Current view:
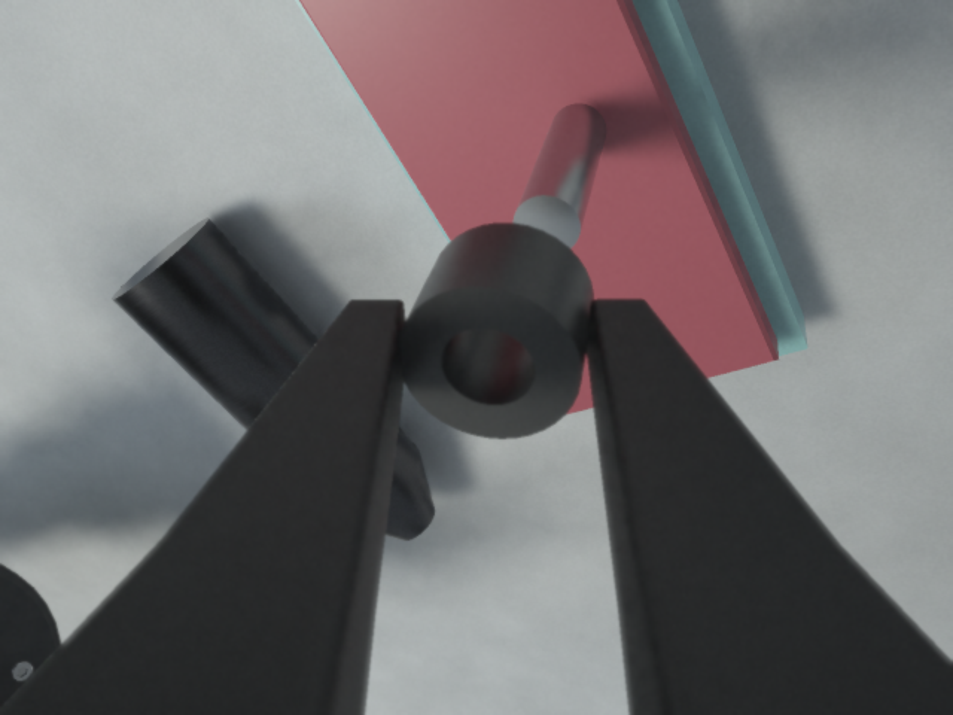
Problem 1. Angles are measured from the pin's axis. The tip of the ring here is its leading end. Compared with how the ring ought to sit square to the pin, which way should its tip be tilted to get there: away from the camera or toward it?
Toward it

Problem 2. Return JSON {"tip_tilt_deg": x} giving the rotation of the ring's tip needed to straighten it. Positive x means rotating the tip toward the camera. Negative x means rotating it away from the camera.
{"tip_tilt_deg": 3.1}

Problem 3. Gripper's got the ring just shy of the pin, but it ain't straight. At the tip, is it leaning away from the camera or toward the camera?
Away

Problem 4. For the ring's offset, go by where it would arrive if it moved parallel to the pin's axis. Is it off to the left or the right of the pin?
left

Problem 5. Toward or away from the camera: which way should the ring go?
Away from the camera

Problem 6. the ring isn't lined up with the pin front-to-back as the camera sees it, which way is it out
forward, toward the camera

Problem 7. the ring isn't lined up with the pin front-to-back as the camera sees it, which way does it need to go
back, away from the camera
